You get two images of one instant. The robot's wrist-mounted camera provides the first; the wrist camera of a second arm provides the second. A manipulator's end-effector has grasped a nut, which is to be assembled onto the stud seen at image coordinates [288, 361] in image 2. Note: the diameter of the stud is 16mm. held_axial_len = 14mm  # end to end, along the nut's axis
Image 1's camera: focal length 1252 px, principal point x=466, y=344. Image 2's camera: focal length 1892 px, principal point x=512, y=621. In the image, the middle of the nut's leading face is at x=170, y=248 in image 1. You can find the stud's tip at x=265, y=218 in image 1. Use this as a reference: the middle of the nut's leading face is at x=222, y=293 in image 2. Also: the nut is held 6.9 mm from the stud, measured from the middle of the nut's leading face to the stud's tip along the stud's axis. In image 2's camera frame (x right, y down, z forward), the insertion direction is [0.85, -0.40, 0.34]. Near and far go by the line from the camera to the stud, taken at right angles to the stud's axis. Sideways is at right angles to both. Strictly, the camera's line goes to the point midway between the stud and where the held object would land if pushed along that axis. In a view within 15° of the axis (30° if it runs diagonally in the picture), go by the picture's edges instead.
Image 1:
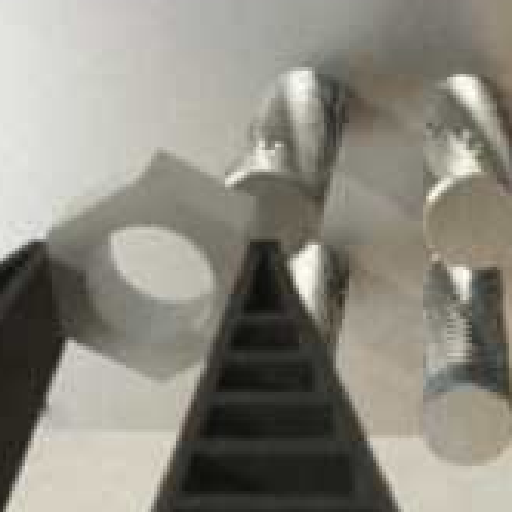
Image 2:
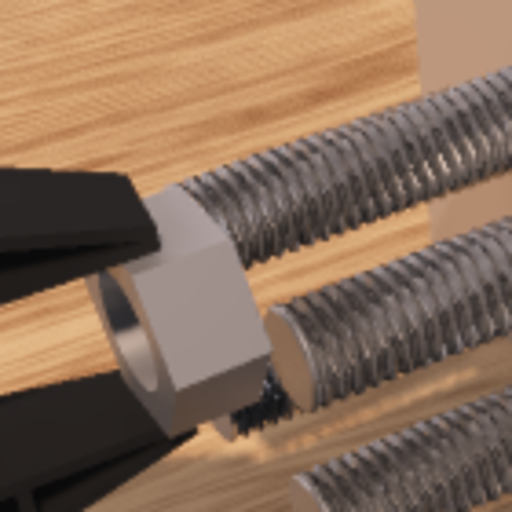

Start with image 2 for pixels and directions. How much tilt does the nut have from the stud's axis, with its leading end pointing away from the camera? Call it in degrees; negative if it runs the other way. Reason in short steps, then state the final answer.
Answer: Leading end at x=222, y=293
10 mm back along its center line: x=153, y=321
If it were straight, that would be at x=152, y=320
The difference has a component of 0.0 px away from the camera
At about 1.86 px/mm, that's 0.0 / 1.86 = 0.0 mm
Its tail end leans asin(0.0 / 10) = 0° that way
Answer: 0

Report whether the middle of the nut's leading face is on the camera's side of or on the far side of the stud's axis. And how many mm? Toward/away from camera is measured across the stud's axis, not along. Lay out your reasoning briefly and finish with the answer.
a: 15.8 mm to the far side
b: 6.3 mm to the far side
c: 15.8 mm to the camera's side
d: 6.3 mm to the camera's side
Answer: Image 2: leading end at x=222, y=293, stud at x=288, y=361
Image 1: leading end at x=170, y=248, stud at x=265, y=218
Let g be the gap along the axis, d the offset away from image 2's camera, and s the offset downward in image 2
s ≈ -11.3 mm
In image 2 it looks 4.7 mm out along the axis: 0.96 g + 0.29 d + 0.01 s = 4.7
In image 1 it looks -11.0 mm across the axis (right is positive): 0.87 d + 0.49 s = -11.0
Solving: g = 6.9 mm, d = -6.3 mm
Answer: d

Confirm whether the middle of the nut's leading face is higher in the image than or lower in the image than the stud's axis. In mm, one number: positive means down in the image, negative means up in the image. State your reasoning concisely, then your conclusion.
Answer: Leading end at x=222, y=293, stud at x=288, y=361
Gap along the axis ≈ 6.9 mm
Pushed straight on, it lands at x=269, y=276
Its miss has a component of 85.9 px up in the image
Scale that way ≈ 7.6 px/mm
Offset = 85.9 / 7.6 = 11.3 mm
Answer: -11.3

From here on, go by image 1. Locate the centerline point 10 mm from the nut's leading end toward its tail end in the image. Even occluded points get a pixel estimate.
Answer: x=156, y=274

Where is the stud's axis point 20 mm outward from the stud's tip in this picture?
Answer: x=245, y=270

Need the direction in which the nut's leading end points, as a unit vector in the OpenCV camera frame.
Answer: [-0.03, -0.43, 0.90]

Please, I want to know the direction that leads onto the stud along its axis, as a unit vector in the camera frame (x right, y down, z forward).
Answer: [-0.01, -0.44, 0.90]

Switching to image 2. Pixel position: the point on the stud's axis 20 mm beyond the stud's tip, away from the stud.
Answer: x=153, y=414

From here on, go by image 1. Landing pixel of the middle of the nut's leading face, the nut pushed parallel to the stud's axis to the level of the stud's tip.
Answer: x=179, y=231
